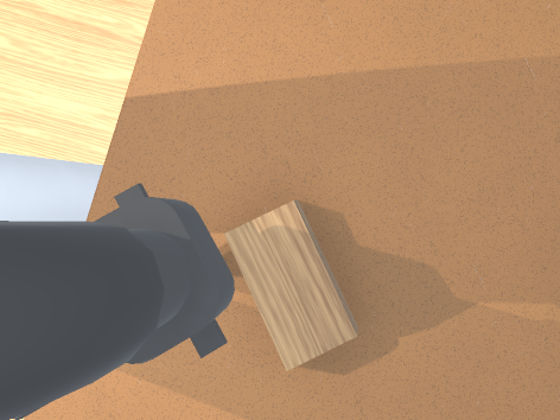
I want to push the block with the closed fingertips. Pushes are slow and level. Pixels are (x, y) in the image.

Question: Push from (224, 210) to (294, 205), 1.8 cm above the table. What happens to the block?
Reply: It slides, and turns clockwise by about 15° (seen from above).
